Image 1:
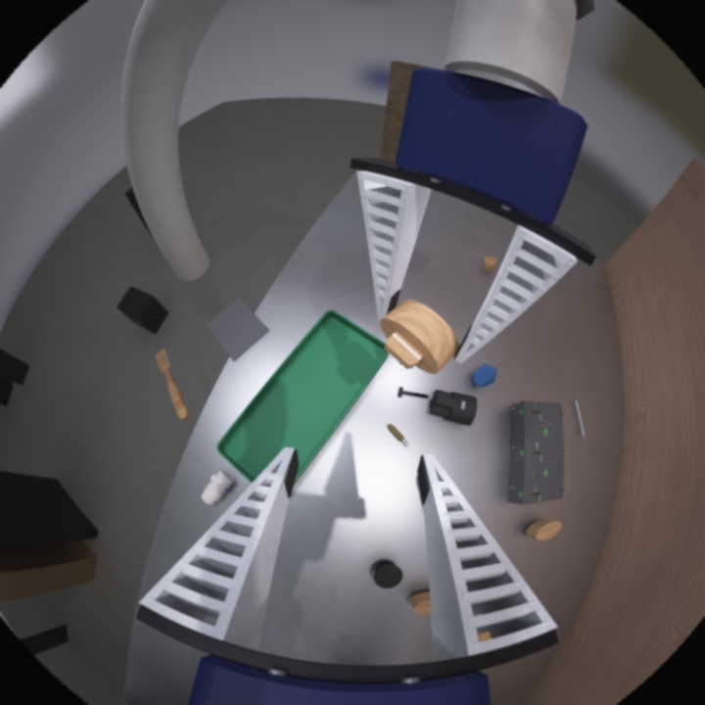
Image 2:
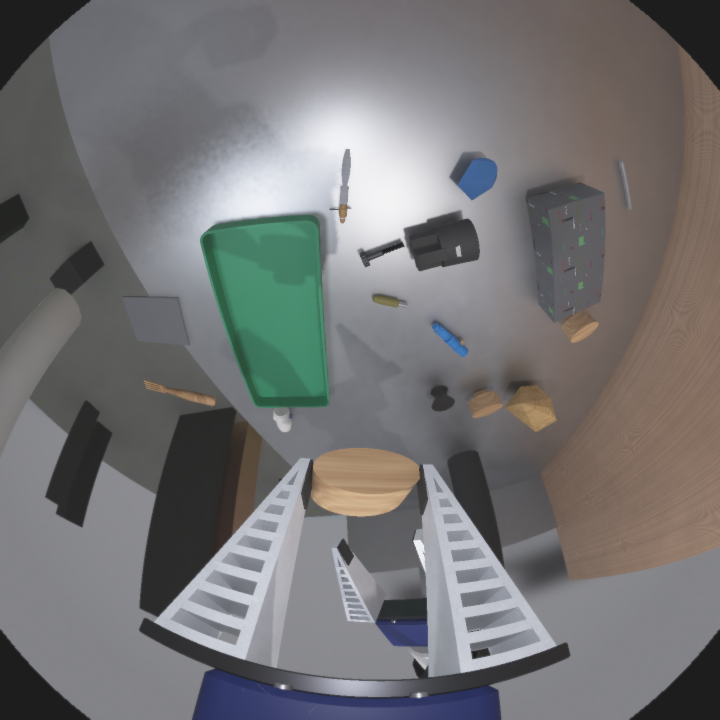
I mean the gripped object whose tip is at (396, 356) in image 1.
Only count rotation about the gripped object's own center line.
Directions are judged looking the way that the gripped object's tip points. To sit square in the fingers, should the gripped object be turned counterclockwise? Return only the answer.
No
